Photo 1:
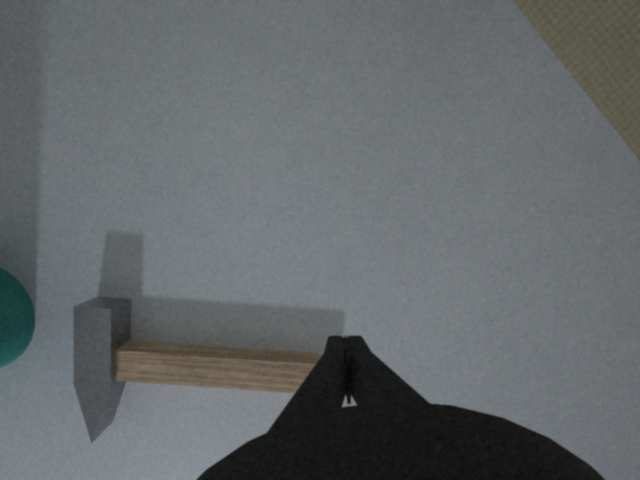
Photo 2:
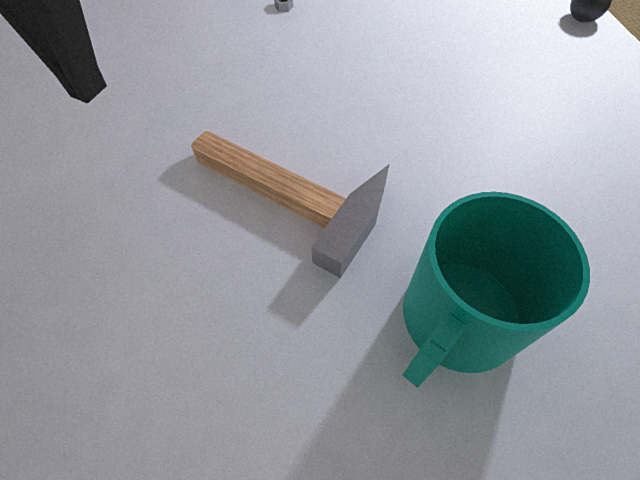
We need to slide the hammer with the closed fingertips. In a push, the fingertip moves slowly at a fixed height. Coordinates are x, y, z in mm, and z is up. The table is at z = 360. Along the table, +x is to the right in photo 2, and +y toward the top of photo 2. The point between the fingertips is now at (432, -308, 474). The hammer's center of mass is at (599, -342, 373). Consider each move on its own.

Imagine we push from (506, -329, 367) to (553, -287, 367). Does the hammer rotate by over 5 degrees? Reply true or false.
true

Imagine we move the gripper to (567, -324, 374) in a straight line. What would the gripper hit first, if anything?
The hammer

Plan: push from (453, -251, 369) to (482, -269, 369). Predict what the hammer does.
It slides along with almost no turn.

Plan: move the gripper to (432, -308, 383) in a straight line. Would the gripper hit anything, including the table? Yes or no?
No

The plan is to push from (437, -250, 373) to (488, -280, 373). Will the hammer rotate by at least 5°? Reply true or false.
false

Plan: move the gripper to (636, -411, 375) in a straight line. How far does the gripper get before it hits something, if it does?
About 226 mm

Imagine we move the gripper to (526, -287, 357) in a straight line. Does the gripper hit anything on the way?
Yes.
